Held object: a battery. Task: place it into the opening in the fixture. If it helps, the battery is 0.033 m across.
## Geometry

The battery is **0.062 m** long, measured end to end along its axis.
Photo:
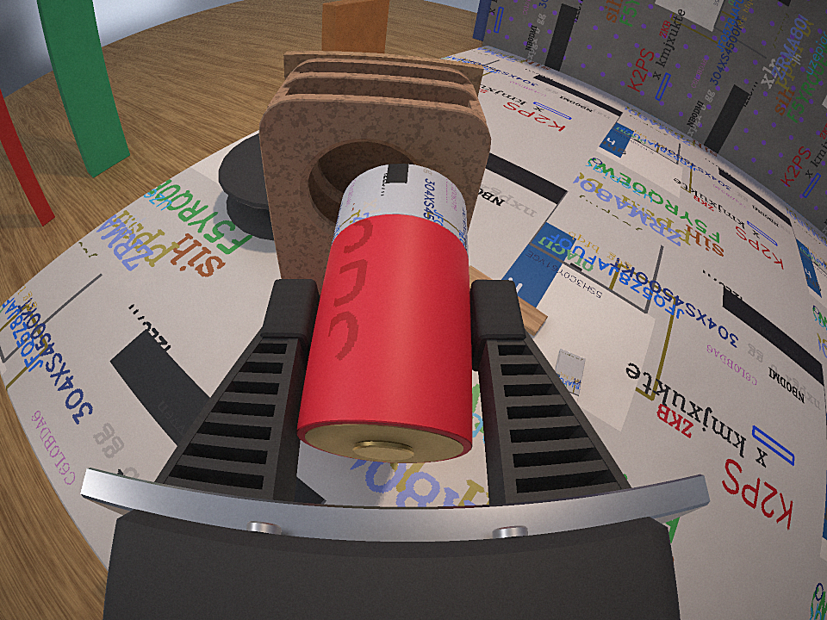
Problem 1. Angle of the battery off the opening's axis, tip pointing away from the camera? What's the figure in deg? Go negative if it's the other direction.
-6

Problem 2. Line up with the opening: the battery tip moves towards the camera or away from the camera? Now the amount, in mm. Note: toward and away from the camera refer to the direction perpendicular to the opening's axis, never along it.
2.1 mm away

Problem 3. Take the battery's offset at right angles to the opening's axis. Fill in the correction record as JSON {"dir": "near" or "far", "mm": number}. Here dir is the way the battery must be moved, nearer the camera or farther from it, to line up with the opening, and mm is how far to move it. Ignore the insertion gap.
{"dir": "far", "mm": 2.1}

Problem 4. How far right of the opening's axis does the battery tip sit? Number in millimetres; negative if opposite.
10.8

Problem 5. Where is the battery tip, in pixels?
(403, 212)

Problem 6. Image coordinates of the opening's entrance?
(364, 196)

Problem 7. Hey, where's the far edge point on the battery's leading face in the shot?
(399, 251)

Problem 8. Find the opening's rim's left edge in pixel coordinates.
(306, 194)

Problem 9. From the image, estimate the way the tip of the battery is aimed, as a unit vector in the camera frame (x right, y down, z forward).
[0.05, -0.85, 0.53]

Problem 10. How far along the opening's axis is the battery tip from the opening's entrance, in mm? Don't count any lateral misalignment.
8.7 mm

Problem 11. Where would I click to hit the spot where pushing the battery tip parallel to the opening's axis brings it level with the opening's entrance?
(403, 192)

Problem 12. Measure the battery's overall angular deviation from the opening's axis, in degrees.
7
